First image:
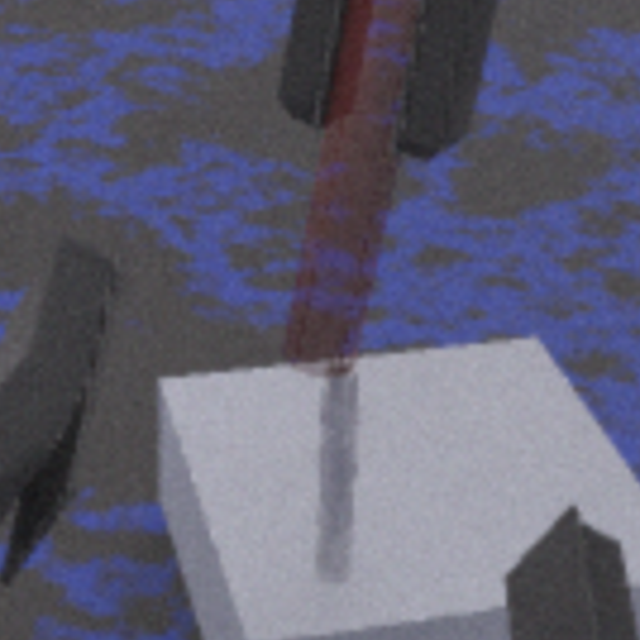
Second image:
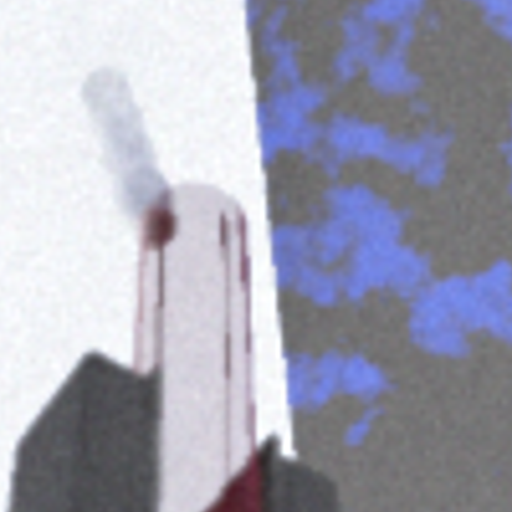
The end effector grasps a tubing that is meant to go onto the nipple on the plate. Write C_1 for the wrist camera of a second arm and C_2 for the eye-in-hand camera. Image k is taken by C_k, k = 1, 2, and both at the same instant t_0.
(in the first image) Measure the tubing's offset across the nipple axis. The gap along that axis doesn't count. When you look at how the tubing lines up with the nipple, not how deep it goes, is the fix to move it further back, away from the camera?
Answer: Yes
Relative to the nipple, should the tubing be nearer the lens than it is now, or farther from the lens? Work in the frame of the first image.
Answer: Farther
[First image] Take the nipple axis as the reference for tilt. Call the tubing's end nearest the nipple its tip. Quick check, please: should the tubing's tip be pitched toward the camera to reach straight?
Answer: No
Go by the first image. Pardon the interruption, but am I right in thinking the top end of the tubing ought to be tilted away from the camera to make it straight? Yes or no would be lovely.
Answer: No
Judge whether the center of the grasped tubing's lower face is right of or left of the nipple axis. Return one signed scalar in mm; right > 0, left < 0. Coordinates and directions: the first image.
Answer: -2.7
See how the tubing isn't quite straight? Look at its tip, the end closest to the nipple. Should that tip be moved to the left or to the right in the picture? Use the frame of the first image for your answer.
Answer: Right
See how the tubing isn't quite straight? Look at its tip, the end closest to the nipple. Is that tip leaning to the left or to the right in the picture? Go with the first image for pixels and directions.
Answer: Left
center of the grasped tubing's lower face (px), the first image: (318, 361)
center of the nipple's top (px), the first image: (341, 369)
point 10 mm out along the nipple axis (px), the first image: (345, 291)
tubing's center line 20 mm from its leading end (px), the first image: (351, 195)
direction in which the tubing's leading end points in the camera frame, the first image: [-0.17, 0.91, 0.38]
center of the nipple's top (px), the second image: (153, 229)
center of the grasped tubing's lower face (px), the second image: (193, 228)
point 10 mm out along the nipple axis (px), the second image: (173, 287)
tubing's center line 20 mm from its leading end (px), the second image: (192, 374)
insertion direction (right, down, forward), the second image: [-0.12, -0.43, 0.89]
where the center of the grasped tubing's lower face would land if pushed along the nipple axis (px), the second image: (190, 220)
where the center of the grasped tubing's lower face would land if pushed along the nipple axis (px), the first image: (317, 373)
